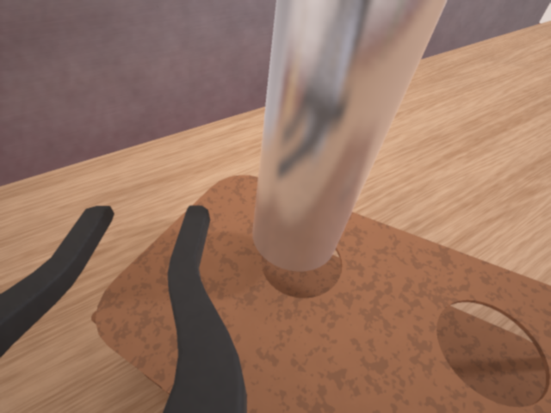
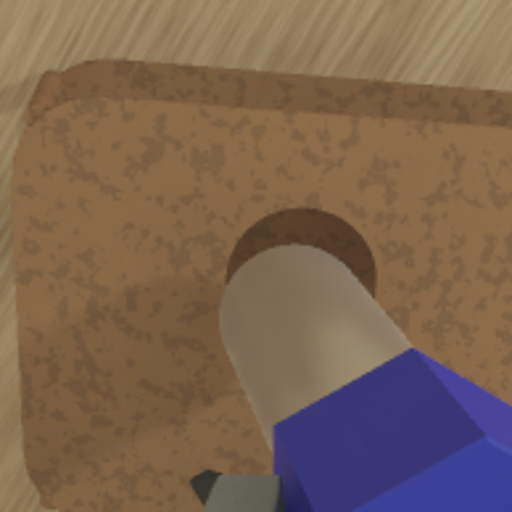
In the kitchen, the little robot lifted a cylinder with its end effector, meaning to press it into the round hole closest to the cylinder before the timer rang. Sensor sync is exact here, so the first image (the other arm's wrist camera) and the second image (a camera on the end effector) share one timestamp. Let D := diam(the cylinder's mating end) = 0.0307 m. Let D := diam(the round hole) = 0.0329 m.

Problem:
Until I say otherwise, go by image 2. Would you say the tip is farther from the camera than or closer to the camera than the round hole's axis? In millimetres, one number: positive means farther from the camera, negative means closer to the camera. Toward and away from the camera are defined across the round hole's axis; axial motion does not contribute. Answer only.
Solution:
+1.2
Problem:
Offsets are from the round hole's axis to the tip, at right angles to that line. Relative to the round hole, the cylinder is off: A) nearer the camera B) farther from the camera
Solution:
B
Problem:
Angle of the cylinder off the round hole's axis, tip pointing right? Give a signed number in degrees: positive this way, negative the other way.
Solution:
-7
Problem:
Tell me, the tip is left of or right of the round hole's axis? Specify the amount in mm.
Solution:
Left, 3.4 mm
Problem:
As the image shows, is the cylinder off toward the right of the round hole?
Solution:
No
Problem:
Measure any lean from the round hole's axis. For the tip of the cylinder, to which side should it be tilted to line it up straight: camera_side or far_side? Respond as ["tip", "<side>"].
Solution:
["tip", "camera_side"]
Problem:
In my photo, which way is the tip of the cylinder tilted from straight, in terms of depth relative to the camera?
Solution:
Away from the camera
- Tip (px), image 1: (294, 234)
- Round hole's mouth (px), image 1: (301, 260)
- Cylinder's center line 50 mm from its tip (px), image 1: (328, 107)
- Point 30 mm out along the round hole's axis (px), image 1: (306, 211)
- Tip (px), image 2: (293, 318)
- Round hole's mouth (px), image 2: (302, 282)
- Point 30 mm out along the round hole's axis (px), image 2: (312, 331)
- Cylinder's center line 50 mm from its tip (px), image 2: (342, 397)
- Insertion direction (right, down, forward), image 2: [-0.16, -0.50, 0.85]
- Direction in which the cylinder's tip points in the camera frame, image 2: [-0.27, -0.43, 0.86]
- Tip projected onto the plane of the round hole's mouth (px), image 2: (288, 290)
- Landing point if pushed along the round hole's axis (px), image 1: (292, 261)
